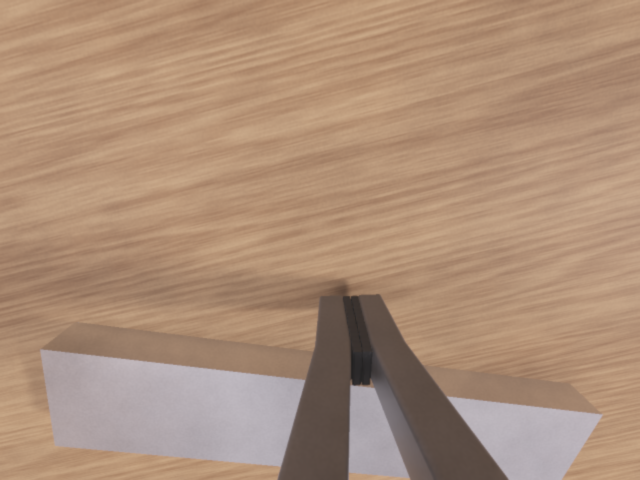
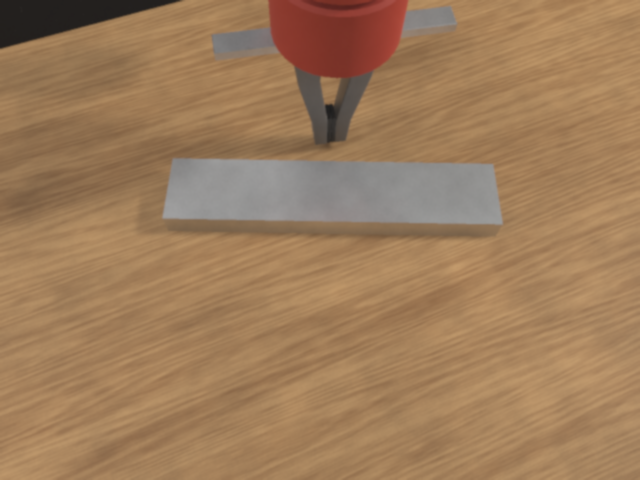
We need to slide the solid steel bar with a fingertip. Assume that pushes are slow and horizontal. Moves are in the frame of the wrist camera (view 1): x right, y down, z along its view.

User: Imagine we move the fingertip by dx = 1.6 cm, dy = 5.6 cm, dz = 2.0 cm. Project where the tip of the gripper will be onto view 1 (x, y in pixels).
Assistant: (382, 432)

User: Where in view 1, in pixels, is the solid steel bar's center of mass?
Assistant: (331, 412)

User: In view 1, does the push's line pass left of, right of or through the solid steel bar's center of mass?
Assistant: Right of it

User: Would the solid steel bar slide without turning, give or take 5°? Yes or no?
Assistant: No

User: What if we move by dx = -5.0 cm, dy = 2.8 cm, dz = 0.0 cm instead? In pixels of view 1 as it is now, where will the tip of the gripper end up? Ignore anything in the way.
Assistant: (210, 388)

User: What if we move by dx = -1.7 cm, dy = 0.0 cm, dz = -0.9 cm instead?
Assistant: (301, 315)

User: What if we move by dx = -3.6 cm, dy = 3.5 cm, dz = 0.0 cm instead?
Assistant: (248, 408)
